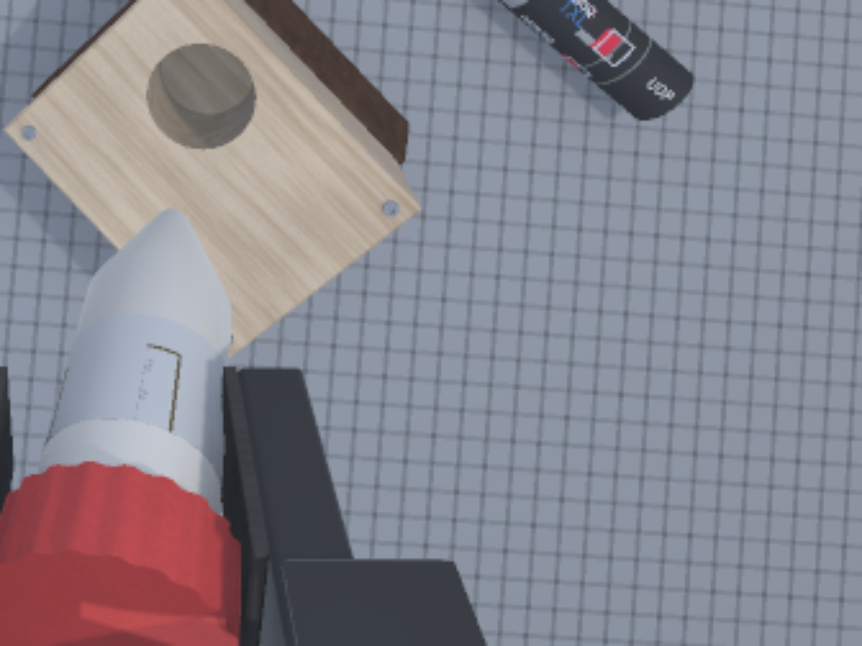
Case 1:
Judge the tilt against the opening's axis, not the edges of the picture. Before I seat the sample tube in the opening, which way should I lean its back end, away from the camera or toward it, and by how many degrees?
Toward the camera, by 17 degrees.

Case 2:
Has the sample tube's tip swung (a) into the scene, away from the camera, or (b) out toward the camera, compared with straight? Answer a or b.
b

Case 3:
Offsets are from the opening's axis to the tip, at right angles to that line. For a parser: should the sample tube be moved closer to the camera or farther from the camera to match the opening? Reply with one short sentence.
It should be moved closer to the camera.

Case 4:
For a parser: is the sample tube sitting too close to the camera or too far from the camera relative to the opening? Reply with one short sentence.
It is too far from the camera.
